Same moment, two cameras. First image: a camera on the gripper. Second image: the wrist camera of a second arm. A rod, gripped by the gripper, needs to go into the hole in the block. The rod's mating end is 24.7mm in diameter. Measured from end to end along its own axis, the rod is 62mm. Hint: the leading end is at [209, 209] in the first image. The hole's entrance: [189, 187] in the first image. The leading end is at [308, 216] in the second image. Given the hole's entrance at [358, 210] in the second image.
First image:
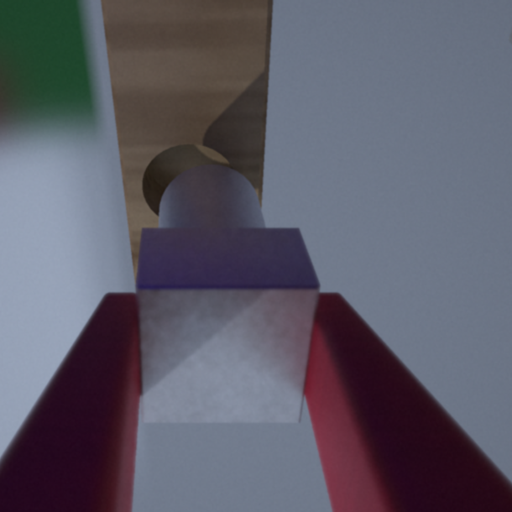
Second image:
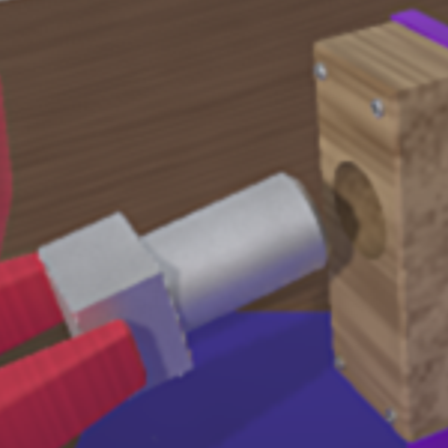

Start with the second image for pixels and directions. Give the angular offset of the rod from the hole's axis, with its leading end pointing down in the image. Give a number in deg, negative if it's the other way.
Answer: -7.3
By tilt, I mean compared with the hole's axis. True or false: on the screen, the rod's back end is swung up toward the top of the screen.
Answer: False
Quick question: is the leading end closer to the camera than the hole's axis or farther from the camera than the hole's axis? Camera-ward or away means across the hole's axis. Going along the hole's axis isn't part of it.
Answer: farther
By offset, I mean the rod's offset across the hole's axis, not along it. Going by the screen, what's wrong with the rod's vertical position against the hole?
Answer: It's high
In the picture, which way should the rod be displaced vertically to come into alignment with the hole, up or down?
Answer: Down
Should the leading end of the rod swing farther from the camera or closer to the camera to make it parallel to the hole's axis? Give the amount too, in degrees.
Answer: 7.6 deg farther
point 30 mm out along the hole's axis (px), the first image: [186, 258]
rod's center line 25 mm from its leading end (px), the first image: [213, 256]
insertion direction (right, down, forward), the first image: [0.03, -0.69, 0.72]
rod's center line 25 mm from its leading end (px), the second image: [215, 260]
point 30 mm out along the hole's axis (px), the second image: [247, 246]
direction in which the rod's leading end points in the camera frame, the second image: [0.89, -0.39, 0.23]
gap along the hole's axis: 11.2 mm
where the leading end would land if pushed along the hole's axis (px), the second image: [348, 203]
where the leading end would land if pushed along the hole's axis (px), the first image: [209, 185]
